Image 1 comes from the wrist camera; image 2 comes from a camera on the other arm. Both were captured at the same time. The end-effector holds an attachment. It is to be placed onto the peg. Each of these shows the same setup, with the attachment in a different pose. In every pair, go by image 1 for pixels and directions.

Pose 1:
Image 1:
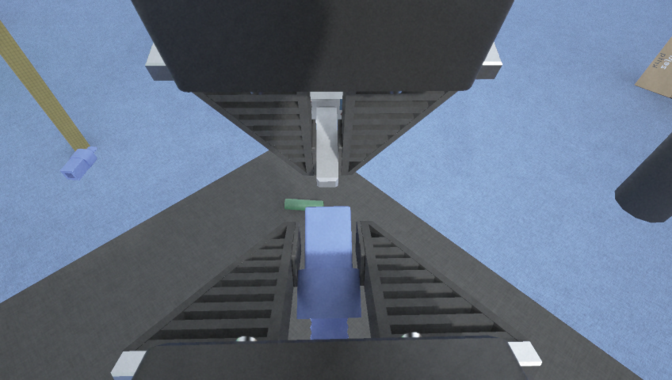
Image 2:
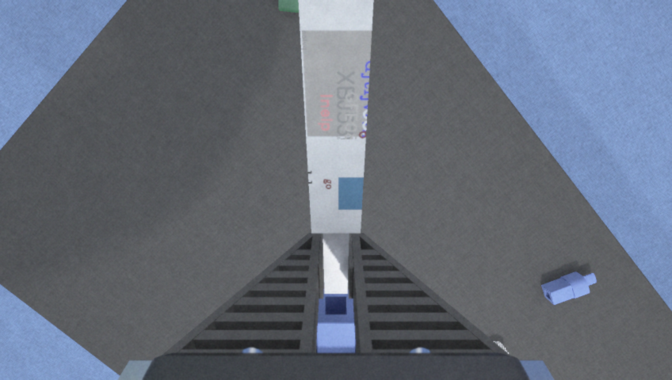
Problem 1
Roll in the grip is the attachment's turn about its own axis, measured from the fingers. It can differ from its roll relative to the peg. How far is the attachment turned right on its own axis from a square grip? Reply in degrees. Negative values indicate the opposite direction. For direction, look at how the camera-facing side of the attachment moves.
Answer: 0
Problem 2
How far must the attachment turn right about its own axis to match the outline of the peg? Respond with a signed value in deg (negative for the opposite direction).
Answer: 0
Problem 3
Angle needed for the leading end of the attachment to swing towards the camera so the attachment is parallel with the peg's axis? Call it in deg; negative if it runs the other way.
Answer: 0
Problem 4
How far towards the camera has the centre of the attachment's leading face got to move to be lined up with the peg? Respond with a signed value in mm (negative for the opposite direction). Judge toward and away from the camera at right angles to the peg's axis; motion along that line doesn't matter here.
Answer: 0.0
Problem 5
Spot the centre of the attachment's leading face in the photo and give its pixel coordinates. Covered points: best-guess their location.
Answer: (327, 212)
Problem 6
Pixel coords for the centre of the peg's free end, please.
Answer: (327, 184)
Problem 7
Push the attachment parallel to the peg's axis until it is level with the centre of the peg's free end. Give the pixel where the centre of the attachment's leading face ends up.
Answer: (327, 184)
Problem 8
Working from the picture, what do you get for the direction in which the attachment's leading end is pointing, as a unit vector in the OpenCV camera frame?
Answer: [-0.02, -0.94, 0.35]
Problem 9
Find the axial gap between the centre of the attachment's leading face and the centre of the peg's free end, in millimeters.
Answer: 11.5 mm

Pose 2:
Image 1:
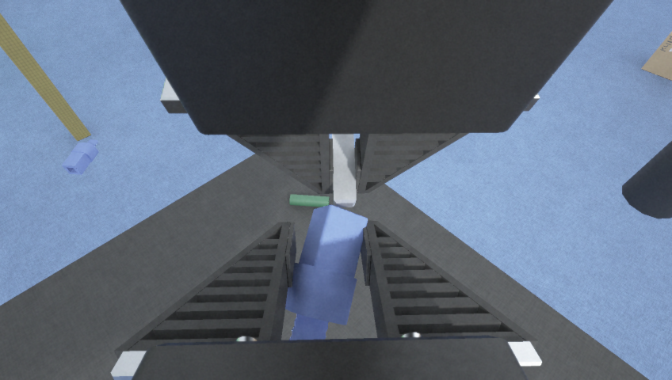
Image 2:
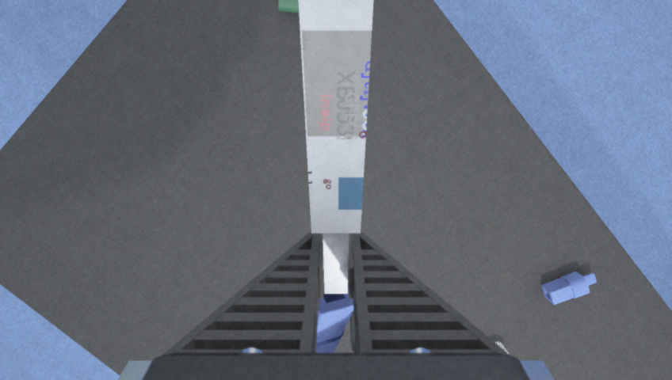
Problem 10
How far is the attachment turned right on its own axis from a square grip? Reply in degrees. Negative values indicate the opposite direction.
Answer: 26
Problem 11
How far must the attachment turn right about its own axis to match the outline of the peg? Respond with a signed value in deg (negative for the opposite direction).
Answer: -26
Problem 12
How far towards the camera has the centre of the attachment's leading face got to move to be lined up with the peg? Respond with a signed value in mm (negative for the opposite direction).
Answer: 0.2
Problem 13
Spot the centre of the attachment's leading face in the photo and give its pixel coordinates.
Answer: (340, 213)
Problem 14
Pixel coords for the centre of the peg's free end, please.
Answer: (344, 205)
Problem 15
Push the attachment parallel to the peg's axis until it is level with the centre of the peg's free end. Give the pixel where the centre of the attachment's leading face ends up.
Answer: (340, 205)
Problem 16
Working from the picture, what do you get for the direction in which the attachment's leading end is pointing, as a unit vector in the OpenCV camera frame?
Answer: [0.25, -0.93, 0.28]
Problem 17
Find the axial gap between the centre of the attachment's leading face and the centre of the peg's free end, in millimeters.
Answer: 3.1 mm

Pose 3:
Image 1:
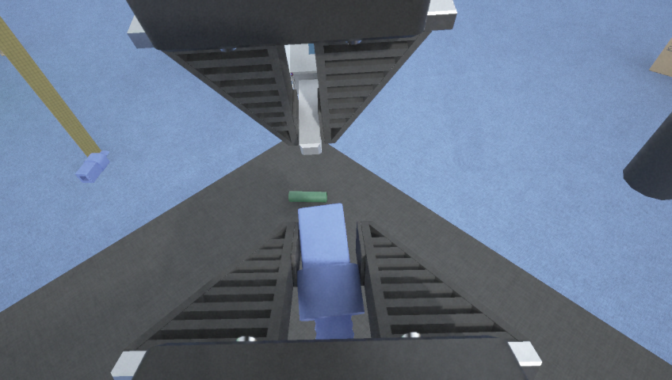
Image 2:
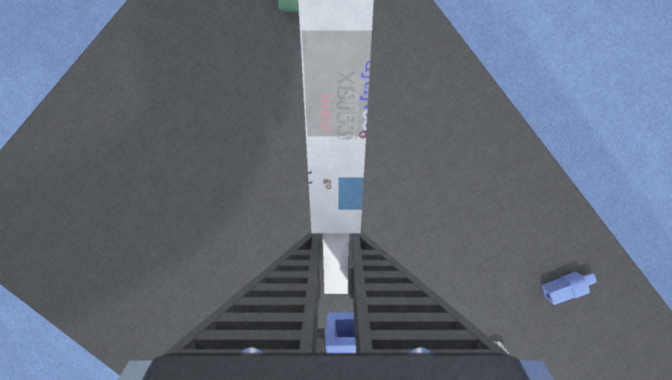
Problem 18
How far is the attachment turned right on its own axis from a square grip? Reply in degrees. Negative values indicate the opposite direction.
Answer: -5
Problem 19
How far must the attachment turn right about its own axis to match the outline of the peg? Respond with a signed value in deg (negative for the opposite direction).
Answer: 2
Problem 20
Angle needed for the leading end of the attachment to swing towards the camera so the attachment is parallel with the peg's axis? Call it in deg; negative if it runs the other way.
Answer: 2
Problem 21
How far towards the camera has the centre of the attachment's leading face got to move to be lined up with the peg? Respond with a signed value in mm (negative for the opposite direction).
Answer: -0.6
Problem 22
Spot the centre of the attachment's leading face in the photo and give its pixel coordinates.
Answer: (322, 212)
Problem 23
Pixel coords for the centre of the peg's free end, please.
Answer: (310, 151)
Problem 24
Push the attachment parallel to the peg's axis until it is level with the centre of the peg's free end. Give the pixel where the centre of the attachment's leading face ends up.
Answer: (320, 150)
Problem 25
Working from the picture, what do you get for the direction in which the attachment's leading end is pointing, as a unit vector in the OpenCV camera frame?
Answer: [-0.11, -0.91, 0.39]
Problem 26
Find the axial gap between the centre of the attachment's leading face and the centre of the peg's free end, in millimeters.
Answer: 26.8 mm

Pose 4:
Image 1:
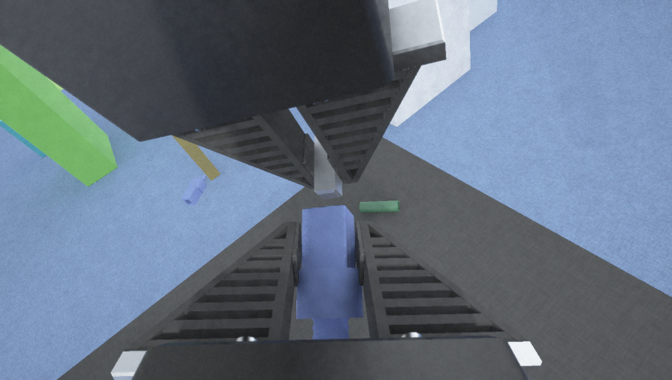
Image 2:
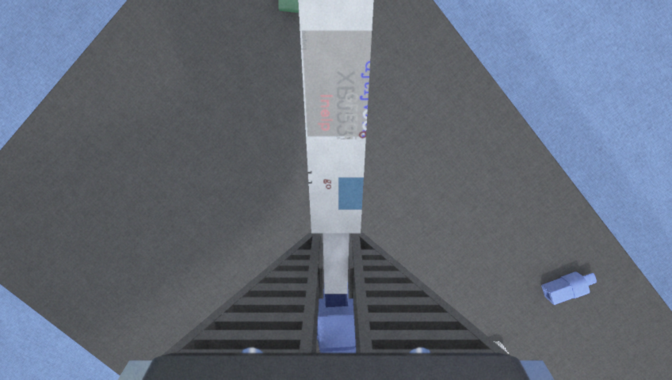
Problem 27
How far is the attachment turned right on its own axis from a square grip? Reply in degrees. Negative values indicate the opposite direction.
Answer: -16
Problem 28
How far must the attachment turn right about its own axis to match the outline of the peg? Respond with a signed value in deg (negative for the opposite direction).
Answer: -4
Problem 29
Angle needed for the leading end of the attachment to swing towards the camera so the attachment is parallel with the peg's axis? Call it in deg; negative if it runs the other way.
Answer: 0
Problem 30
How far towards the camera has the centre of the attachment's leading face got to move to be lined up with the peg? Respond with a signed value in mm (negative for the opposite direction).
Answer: 0.1
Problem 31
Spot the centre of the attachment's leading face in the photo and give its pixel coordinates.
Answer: (329, 212)
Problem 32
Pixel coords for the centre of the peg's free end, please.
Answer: (328, 196)
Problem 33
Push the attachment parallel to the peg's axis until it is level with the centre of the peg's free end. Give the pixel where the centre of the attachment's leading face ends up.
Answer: (328, 196)
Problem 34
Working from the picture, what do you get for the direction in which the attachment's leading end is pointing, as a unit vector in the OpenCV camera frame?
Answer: [-0.02, -0.94, 0.35]
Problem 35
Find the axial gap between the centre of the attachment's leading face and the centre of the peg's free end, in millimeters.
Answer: 6.6 mm

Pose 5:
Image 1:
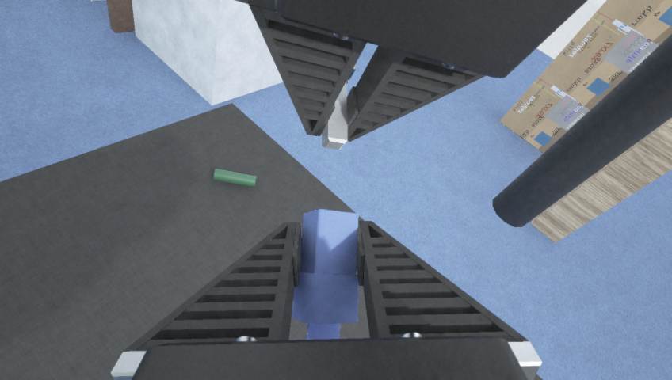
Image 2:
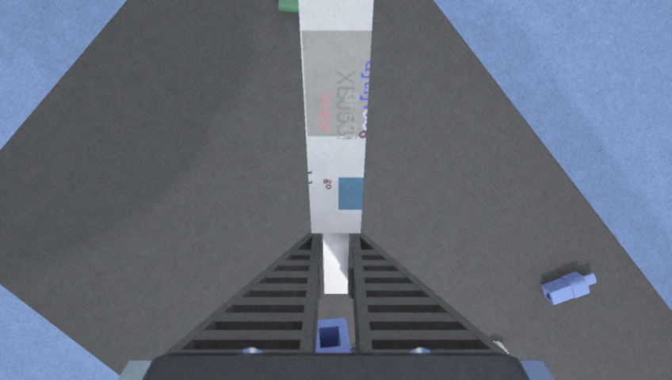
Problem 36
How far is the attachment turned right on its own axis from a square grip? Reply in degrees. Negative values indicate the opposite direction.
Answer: 25
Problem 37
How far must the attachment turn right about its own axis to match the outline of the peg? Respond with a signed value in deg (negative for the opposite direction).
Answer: -6
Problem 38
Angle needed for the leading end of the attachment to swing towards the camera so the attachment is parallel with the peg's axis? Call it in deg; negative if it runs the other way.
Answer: -7
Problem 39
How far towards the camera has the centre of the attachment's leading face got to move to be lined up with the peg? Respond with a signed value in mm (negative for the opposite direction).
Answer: -3.3
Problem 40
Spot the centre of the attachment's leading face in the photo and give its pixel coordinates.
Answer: (330, 213)
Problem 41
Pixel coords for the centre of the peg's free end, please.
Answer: (334, 145)
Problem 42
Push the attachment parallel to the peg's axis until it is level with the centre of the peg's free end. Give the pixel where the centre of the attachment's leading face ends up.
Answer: (330, 142)
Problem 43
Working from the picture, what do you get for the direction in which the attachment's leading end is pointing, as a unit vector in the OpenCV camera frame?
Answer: [0.05, -0.98, 0.21]
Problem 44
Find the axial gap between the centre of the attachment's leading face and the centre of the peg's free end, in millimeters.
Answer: 29.8 mm
